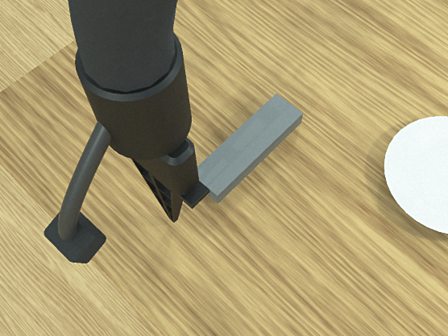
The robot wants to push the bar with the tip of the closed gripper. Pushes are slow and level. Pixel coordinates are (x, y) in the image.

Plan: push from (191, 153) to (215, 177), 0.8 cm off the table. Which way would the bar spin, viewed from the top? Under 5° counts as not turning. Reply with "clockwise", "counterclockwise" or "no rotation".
counterclockwise
